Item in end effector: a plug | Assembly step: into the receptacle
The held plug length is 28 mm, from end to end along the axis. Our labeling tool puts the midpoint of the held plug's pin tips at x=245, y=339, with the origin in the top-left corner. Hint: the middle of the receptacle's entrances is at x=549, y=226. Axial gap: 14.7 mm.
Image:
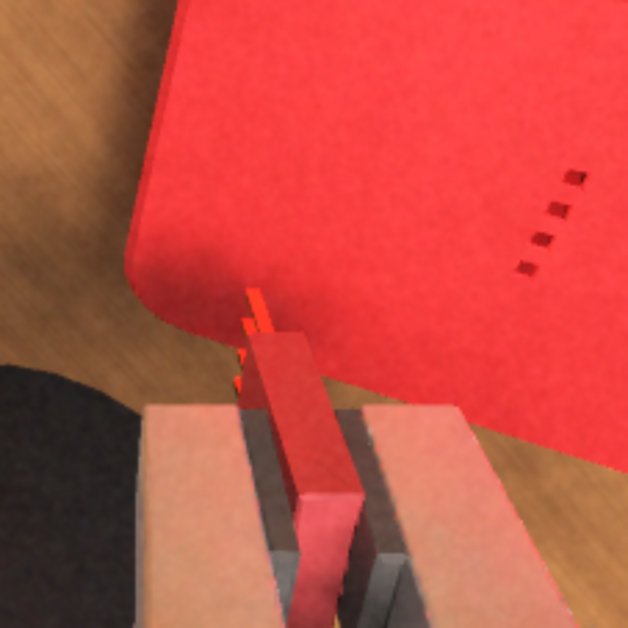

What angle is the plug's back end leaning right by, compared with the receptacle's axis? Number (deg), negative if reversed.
23
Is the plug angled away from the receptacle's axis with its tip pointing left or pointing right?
left
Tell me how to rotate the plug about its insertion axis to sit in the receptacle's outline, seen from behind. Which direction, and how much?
Clockwise, 7 degrees
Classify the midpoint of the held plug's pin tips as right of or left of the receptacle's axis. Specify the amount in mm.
21.8 mm left
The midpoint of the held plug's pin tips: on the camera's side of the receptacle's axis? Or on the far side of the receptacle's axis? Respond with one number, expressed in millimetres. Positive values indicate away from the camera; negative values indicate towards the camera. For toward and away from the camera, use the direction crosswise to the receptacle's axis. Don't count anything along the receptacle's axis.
8.2
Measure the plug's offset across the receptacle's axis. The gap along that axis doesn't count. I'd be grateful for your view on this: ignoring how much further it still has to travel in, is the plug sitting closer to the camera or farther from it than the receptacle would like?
farther
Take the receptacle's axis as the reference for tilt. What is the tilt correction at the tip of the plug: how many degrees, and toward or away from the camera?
6° toward the camera
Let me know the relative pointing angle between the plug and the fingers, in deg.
2
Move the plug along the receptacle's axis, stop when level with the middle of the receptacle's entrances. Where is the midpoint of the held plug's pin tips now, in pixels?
x=281, y=245
